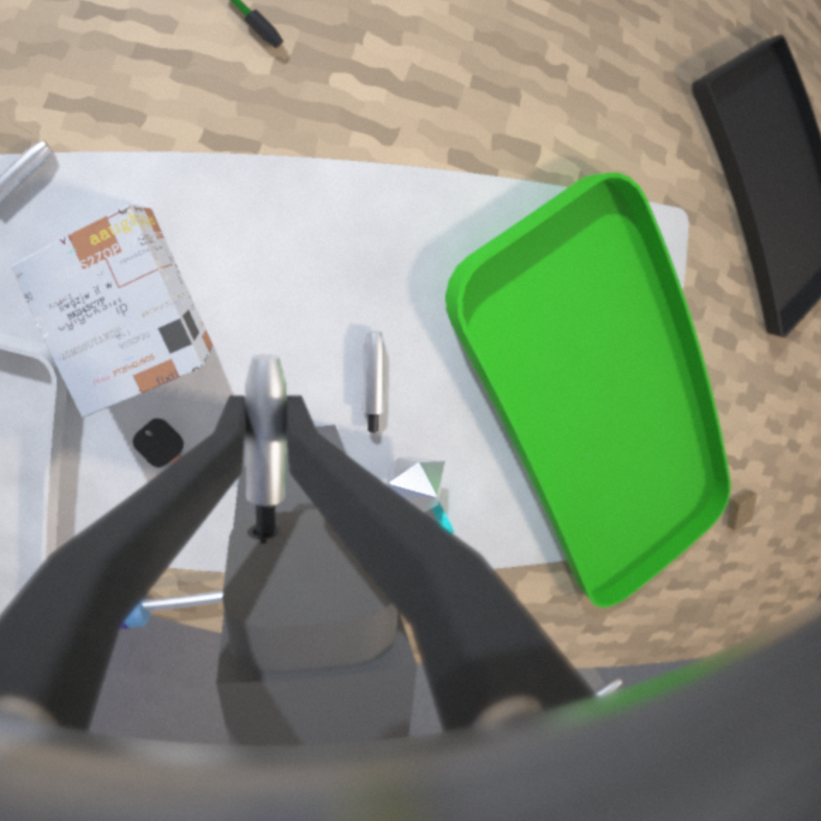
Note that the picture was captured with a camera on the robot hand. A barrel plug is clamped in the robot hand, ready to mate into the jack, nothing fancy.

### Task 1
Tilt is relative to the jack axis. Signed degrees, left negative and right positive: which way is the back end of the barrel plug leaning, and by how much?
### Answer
+5°
